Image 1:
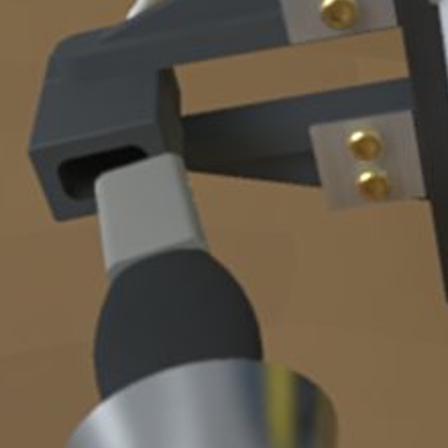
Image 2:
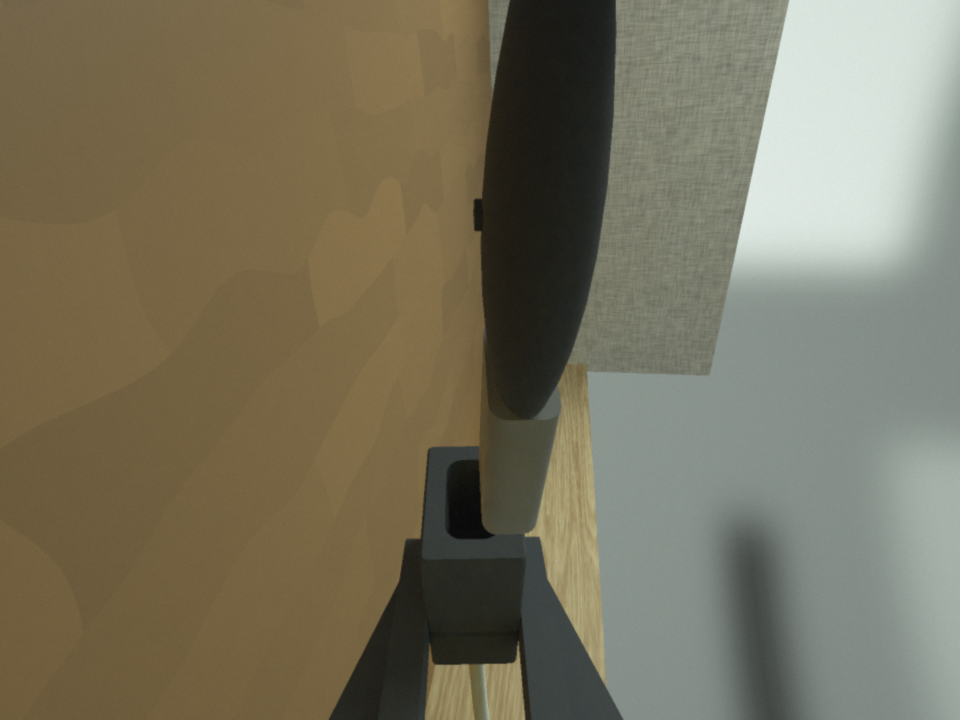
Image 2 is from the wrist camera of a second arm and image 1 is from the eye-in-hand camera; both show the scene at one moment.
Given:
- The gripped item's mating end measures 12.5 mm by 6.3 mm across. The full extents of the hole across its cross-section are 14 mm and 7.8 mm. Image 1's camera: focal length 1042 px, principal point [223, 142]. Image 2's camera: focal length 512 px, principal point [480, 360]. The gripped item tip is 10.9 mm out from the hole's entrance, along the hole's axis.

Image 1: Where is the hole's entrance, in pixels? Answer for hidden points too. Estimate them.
[105, 173]
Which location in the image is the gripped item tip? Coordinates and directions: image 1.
[141, 181]
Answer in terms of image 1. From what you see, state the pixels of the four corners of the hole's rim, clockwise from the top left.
[52, 162], [143, 141], [157, 184], [68, 203]
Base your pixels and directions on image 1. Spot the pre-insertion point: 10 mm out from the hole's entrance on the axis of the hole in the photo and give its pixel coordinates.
[101, 211]
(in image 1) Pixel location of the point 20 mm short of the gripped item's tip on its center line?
[159, 263]
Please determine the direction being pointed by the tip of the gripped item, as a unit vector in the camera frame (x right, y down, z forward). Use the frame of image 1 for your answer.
[-0.17, -0.47, 0.87]
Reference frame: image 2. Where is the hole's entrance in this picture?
[472, 496]
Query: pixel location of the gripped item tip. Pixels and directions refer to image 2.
[506, 487]
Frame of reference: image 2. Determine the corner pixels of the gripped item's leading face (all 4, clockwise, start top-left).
[479, 447], [525, 446], [536, 533], [483, 534]
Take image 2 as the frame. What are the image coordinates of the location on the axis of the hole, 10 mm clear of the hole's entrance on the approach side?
[471, 449]
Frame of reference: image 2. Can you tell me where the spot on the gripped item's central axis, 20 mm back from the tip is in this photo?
[518, 376]
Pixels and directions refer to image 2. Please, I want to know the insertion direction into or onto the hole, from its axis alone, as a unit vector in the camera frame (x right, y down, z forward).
[0.00, 0.79, 0.61]
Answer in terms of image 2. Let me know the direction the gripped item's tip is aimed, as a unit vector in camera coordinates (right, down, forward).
[-0.02, 0.70, 0.72]
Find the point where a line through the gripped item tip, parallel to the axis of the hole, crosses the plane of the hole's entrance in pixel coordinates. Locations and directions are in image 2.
[503, 539]
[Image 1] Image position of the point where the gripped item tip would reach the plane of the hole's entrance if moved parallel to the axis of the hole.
[144, 140]
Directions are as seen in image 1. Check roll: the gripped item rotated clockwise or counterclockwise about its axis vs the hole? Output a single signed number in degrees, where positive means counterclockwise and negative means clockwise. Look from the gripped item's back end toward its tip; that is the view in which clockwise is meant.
+1
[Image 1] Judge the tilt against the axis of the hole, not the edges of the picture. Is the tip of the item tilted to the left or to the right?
The tip is tilted to the left.
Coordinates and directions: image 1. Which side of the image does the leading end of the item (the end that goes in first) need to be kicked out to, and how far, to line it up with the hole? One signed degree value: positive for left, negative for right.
-7°
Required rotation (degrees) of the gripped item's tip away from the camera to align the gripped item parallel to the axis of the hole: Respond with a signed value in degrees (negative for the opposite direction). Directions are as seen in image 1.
-4
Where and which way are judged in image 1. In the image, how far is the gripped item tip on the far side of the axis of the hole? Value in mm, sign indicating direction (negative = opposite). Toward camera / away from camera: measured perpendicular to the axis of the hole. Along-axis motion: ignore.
-6.3
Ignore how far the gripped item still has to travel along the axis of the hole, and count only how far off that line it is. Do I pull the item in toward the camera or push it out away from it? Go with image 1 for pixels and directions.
Push it out away from the camera, 6.3 mm.
